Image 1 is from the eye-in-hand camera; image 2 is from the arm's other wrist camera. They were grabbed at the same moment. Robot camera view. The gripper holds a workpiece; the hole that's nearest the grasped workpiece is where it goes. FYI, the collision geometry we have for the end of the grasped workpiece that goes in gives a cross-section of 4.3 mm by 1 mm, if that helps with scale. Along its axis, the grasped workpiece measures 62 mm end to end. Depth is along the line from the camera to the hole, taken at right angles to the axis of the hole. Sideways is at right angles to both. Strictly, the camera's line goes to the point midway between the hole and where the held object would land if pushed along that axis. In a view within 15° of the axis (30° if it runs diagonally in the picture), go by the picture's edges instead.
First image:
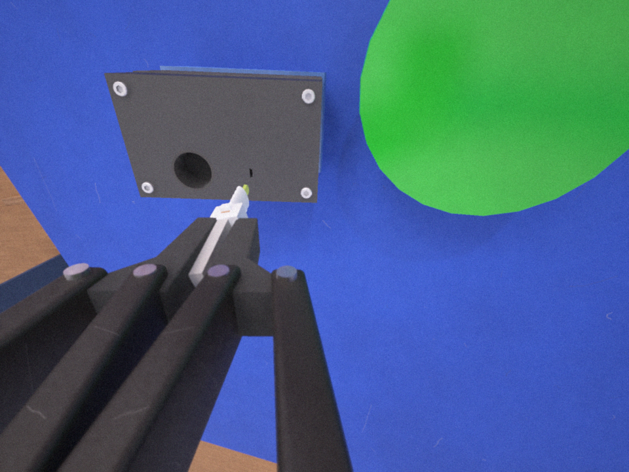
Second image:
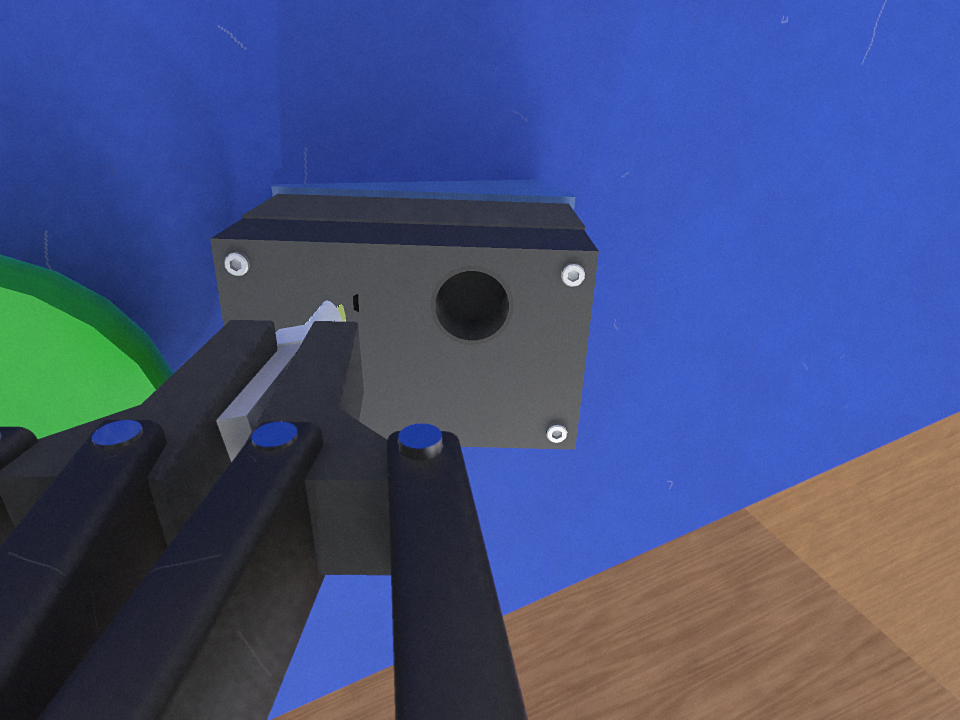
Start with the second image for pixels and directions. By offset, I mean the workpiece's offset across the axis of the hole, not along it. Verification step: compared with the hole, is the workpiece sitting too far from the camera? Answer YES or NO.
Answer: NO
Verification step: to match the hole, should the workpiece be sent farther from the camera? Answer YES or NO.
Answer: YES
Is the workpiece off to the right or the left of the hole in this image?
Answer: The left
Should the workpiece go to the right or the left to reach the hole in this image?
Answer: The right
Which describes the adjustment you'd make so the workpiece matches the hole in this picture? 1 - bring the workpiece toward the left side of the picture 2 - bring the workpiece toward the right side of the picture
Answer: 2
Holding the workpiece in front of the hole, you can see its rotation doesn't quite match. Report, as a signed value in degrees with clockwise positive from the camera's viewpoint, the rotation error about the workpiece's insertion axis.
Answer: -12 degrees
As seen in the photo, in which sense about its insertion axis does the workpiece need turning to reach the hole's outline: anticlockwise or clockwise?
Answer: clockwise
